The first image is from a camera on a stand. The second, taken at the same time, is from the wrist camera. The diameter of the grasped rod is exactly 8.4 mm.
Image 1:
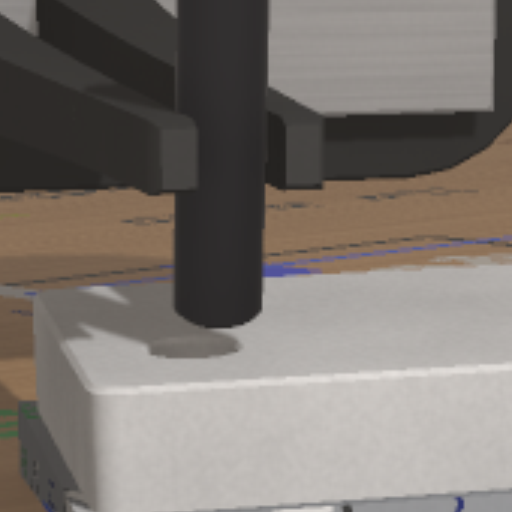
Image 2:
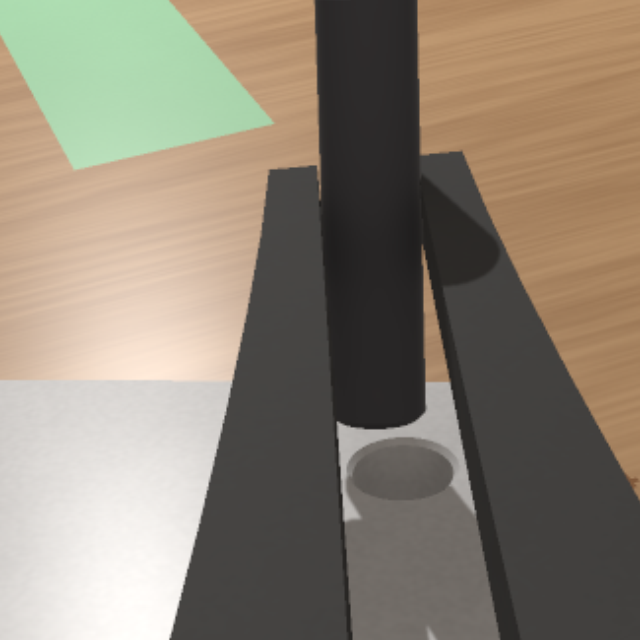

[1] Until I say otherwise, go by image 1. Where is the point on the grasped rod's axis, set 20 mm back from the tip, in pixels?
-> (220, 117)

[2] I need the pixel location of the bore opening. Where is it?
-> (192, 347)

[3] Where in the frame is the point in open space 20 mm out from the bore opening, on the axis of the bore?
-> (185, 139)

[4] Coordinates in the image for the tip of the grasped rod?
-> (217, 311)

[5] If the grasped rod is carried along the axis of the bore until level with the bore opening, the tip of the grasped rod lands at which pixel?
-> (219, 350)

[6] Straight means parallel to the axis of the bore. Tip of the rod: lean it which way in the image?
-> Right

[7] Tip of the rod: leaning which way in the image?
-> Left

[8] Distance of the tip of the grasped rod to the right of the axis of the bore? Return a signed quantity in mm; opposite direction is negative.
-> 3

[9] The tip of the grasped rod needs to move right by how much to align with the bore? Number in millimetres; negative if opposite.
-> -3

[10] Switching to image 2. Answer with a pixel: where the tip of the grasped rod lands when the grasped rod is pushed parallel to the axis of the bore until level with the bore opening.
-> (378, 453)

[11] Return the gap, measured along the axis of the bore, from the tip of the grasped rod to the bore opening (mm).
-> 4

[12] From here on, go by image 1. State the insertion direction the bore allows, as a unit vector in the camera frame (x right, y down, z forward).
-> [0.00, 0.95, 0.31]

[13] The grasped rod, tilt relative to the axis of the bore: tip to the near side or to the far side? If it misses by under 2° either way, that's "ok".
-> Far side

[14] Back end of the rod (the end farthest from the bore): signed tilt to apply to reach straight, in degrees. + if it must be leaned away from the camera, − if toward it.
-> 14°

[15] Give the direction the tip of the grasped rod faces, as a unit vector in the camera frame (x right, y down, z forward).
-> [-0.07, 0.85, 0.53]

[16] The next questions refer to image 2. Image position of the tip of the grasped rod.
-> (376, 416)

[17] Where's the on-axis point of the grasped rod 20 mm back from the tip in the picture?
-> (370, 187)

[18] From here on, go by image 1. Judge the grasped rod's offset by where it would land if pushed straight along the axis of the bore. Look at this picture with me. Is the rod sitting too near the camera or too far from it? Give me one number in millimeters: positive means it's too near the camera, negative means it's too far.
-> +2 mm

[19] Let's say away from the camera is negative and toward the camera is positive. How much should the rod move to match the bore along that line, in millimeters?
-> -2 mm

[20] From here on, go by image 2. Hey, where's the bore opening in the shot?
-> (402, 467)

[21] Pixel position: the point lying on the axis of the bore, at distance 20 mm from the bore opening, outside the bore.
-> (394, 258)
